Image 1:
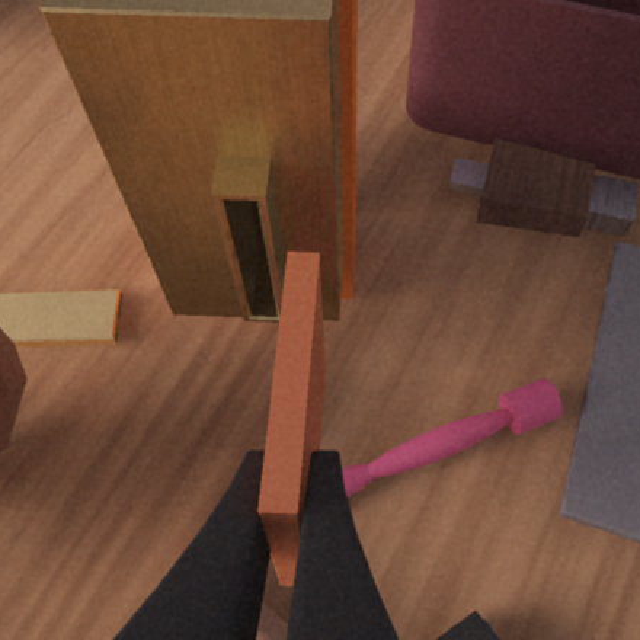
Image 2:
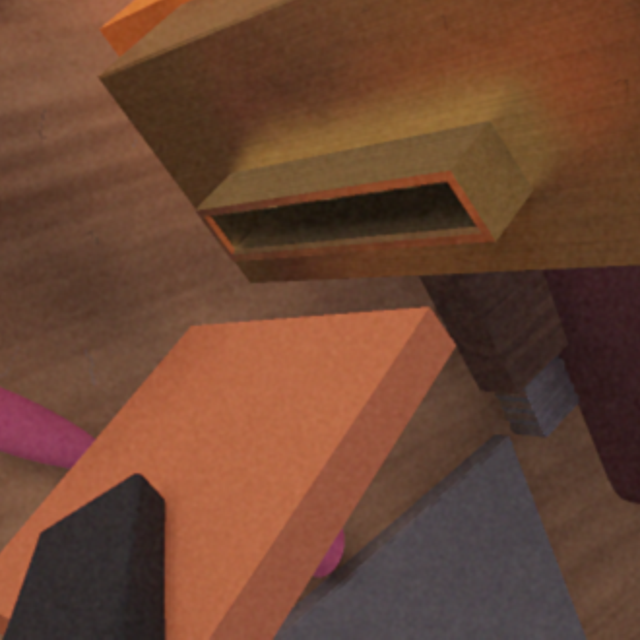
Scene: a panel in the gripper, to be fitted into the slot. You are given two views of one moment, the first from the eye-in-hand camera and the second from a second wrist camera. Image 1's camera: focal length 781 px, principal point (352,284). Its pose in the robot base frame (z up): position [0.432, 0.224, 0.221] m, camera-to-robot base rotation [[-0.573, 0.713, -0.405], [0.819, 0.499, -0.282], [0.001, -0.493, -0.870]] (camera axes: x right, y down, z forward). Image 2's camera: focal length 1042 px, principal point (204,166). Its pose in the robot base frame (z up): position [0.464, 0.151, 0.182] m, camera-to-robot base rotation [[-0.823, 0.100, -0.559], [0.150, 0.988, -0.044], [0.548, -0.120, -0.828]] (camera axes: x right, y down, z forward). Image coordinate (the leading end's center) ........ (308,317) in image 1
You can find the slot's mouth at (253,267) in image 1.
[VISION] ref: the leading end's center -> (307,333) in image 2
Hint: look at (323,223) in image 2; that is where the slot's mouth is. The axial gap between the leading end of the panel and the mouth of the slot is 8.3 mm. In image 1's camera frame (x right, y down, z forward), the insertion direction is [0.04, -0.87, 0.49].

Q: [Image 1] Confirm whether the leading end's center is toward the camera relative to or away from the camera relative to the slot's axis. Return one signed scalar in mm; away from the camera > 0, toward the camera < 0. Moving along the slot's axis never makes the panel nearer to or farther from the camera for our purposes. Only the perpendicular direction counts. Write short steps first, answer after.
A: Image 1: leading end at (308,317), slot at (253,267)
Image 2: leading end at (307,333), slot at (323,223)
Let g be the gap along the axis, d the offset away from image 1's camera, and s the offset to the right in image 1
s ≈ 13.4 mm
In image 1 it looks 9.5 mm out along the axis: 0.86 g + 0.5 d - 0.02 s = 9.5
In image 2 it looks 8.4 mm across the axis (right is positive): -0.54 d + 0.84 s = 8.4
Solving: g = 8.3 mm, d = 5.3 mm
Answer: 5.3

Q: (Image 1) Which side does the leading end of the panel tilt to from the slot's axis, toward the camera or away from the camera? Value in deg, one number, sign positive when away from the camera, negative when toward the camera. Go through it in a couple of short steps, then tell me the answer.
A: Leading end at (308,317)
50 mm back along its center line: (288,543)
If it were straight, that would be at (290,548)
The difference has a component of 4.1 px toward the camera
At about 1.07 px/mm, that's 4.1 / 1.07 = 3.8 mm
Its rear end leans asin(3.8 / 50) = 4° that way, so its leading end points away from the camera
Answer: 4

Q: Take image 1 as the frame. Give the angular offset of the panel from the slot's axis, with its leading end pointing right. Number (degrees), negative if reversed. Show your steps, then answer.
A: Leading end at (308,317)
50 mm back along its center line: (288,543)
If it were straight, that would be at (290,548)
The difference has a component of 2.9 px left
At about 5.26 px/mm, that's 2.9 / 5.26 = 0.6 mm
Its rear end leans asin(0.6 / 50) = 1° that way, so its leading end points right
Answer: 1

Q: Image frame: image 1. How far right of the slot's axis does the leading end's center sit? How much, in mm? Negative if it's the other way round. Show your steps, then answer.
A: Leading end at (308,317), slot at (253,267)
Gap along the axis ≈ 8.3 mm
Pushed straight in, it lands at (311,284)
Its miss has a component of 59.5 px right
Scale that way ≈ 4.45 px/mm
Offset = 59.5 / 4.45 = 13.4 mm
Answer: 13.4
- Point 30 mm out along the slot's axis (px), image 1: (237,394)
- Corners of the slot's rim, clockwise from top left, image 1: (222,201), (256,202), (277,319), (250,318)
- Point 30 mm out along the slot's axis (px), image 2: (185,381)
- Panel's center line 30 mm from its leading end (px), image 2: (183,500)
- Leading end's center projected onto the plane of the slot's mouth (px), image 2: (339,293)

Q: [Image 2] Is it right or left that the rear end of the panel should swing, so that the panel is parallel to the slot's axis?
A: Left

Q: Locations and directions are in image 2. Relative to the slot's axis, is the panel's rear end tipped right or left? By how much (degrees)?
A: Right, 2 degrees
